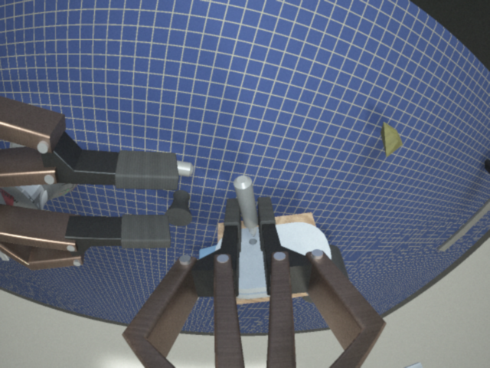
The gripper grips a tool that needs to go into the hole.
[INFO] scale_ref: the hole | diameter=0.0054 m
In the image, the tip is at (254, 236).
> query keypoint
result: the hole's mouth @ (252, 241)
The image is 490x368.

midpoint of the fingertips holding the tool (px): (249, 211)
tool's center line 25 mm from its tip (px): (249, 214)
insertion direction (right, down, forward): [0.09, 0.73, 0.68]
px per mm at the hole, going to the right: 1.4
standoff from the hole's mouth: 7 mm
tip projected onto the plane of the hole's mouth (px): (254, 242)
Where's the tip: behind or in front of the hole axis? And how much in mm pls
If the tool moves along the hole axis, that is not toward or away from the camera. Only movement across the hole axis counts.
1 mm in front
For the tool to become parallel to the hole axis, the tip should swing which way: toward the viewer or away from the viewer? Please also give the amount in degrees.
4 degrees toward
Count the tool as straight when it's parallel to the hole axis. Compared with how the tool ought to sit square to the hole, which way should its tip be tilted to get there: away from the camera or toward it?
Toward it
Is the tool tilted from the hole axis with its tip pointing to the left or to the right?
right
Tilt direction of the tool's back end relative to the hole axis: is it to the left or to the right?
left
